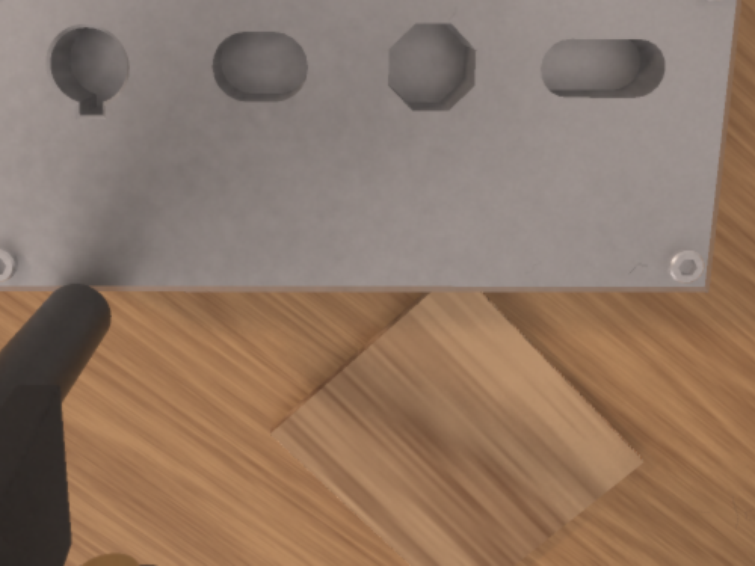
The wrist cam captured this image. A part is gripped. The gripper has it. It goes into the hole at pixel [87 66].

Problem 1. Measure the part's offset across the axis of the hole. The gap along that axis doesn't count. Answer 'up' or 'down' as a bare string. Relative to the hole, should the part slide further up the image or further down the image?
up

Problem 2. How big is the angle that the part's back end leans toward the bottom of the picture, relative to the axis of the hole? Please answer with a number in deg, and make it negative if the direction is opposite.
0
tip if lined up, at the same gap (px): (85, 67)
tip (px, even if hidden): (78, 314)
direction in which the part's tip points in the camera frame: [-0.01, -0.24, 0.97]
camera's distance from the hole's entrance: 14.5 cm
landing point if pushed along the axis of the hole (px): (80, 311)
